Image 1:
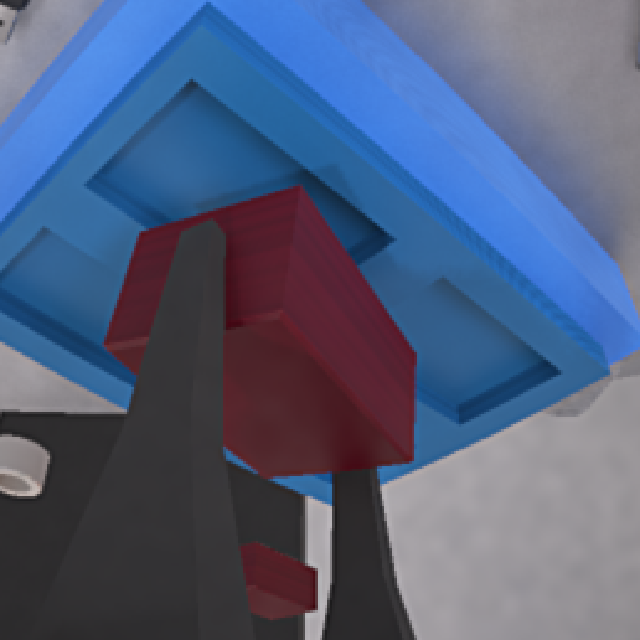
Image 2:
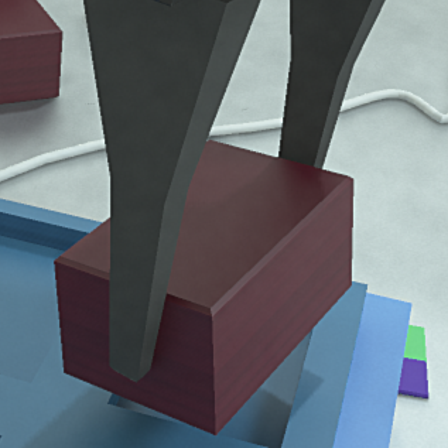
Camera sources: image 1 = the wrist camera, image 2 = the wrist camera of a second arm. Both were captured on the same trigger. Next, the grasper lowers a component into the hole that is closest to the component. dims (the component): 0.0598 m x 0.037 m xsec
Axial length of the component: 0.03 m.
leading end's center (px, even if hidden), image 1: (288, 294)
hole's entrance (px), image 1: (242, 213)
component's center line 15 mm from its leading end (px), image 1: (279, 353)
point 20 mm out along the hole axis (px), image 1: (235, 279)
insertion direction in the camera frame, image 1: [0.03, -0.63, 0.78]
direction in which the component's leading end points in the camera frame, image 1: [0.13, -0.69, 0.71]
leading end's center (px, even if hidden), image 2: (213, 331)
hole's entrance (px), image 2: (223, 342)
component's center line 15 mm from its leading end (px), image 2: (211, 273)
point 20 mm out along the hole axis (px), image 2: (232, 272)
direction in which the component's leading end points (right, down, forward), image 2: [0.07, 0.91, 0.41]
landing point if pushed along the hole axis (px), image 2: (206, 381)
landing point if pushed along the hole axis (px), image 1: (289, 249)
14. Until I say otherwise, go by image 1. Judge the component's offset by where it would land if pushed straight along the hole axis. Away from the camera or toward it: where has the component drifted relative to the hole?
Away from it
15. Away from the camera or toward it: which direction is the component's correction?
Toward the camera.
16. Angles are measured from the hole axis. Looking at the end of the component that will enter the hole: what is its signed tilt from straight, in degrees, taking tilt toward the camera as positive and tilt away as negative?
6°
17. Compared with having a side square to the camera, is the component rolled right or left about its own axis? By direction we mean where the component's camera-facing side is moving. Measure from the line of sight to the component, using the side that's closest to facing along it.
left
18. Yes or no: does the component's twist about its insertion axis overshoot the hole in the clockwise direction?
Yes
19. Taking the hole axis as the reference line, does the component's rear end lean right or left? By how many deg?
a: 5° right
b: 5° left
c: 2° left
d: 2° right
b
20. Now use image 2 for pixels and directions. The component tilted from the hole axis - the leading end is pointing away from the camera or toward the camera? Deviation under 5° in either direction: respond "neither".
neither
